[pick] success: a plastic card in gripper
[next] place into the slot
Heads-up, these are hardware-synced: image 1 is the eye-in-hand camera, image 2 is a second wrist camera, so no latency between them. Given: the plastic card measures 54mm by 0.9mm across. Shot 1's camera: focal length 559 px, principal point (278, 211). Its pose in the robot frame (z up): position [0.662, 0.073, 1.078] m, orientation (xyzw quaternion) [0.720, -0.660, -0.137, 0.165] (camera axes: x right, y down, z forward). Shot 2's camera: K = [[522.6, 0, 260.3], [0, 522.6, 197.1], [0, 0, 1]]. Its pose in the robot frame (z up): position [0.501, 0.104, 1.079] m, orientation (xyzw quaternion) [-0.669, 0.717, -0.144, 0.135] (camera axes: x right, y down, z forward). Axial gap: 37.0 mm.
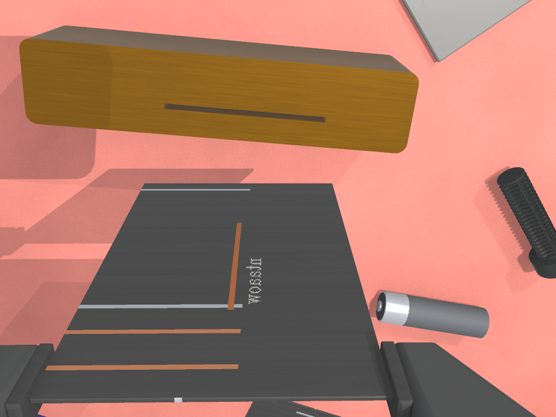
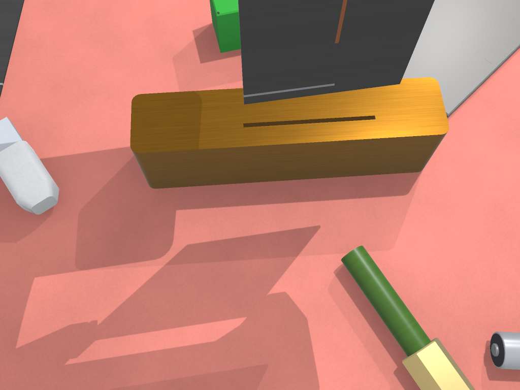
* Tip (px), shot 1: (238, 184)
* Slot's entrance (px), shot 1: (245, 113)
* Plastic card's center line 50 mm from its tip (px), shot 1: (227, 274)
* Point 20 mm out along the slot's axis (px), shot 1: (243, 129)
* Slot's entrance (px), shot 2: (309, 121)
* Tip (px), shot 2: (322, 93)
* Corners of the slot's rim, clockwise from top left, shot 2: (244, 123), (373, 115), (374, 119), (244, 127)
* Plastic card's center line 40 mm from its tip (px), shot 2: (338, 9)
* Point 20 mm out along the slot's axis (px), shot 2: (314, 93)
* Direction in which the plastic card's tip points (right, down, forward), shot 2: [0.00, 0.39, 0.92]
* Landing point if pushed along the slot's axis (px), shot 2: (312, 145)
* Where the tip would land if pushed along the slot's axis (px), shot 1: (243, 144)
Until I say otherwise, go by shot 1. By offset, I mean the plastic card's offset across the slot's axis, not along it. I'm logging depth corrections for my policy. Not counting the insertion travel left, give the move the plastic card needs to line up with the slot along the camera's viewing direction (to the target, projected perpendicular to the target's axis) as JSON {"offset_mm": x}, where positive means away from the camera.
{"offset_mm": -11.3}
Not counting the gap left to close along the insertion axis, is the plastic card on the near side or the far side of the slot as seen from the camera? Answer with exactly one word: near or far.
far
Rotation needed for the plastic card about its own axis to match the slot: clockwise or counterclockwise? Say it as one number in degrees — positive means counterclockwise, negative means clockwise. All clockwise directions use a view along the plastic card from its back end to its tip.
-4.8
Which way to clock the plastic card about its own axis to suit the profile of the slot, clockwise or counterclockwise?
Clockwise
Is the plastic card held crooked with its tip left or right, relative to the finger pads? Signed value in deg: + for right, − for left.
0.0
